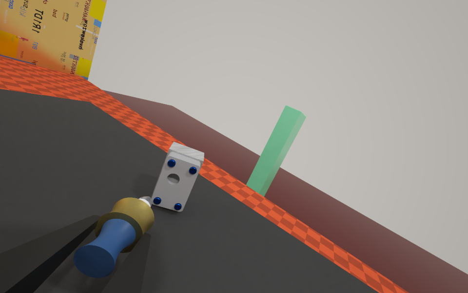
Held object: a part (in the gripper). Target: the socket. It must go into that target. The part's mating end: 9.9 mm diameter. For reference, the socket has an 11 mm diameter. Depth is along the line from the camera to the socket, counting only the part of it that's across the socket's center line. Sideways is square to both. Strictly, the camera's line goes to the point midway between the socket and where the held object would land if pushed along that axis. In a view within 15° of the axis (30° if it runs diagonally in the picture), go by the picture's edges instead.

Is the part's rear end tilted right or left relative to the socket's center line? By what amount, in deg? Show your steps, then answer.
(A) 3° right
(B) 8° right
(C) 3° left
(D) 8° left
Leading end at [148, 198]
50 mm back along its center line: [102, 252]
If it were straight, that would be at [117, 255]
The difference has a component of 15.5 px left
At about 2.22 px/mm, that's 15.5 / 2.22 = 7.0 mm
Its rear end leans asin(7.0 / 50) = 8° that way, so its leading end points right
Answer: D
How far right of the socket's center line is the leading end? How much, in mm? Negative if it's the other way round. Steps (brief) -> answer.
Leading end at [148, 198], socket at [173, 179]
Gap along the axis ≈ 29.9 mm
Pushed straight in, it lands at [158, 180]
Its miss has a component of 13.2 px left
Scale that way ≈ 1.17 px/mm
Offset = 13.2 / 1.17 = 11.3 mm
Answer: -11.3
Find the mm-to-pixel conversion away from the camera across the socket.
1.0
